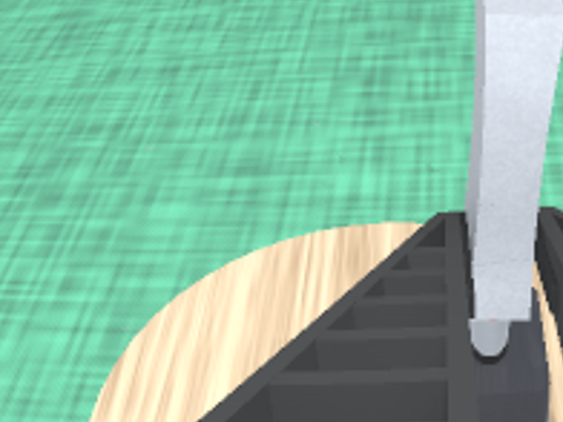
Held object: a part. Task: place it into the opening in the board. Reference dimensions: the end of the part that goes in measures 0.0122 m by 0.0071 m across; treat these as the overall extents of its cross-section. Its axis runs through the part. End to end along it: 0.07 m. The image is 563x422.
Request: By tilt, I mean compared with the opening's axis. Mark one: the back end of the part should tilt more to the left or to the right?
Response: left

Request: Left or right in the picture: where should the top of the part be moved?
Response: Left

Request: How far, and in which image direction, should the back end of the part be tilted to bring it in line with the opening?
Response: 4° to the left
